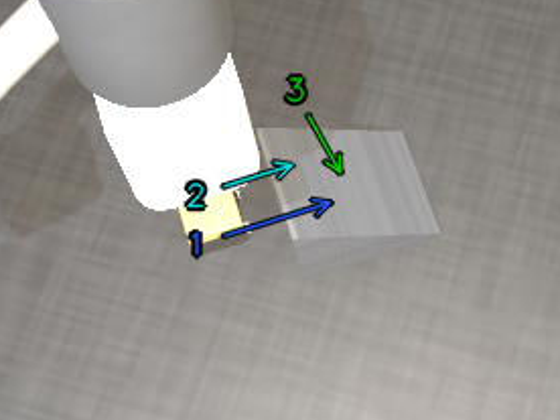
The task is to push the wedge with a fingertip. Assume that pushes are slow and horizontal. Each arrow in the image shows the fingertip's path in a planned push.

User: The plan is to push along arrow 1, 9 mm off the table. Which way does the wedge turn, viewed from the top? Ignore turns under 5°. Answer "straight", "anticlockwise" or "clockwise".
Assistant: straight

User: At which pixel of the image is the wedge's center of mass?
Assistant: [331, 197]

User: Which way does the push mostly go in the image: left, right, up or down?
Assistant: right

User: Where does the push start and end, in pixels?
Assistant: From [223, 235] to [329, 202]
